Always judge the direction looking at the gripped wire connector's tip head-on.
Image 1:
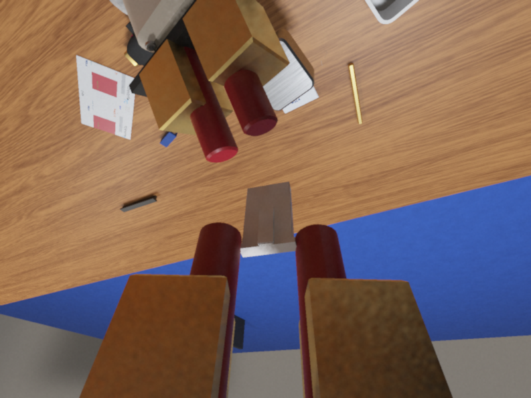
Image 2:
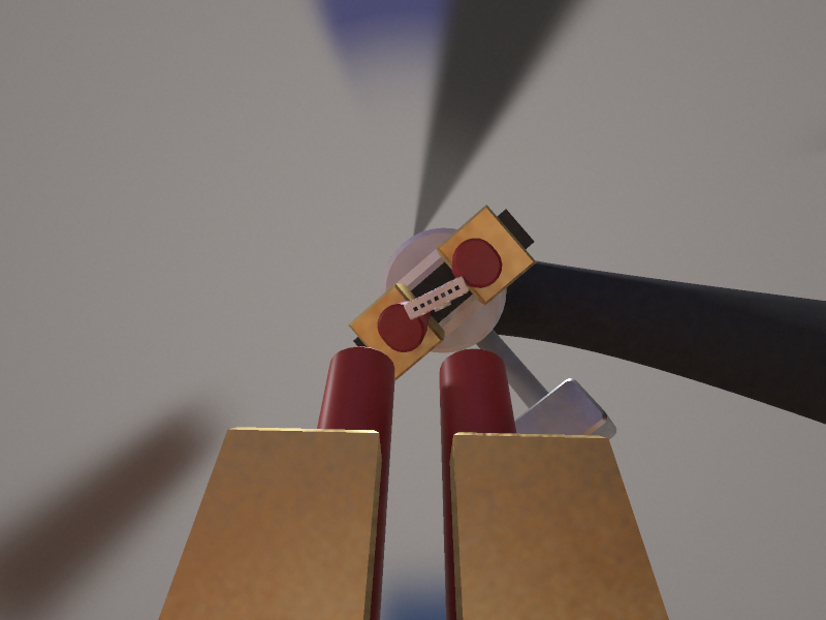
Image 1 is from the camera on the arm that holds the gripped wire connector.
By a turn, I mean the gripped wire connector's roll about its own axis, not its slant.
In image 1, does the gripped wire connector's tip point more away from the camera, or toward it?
Away

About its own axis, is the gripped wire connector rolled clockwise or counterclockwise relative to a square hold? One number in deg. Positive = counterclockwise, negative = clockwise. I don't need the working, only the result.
-14
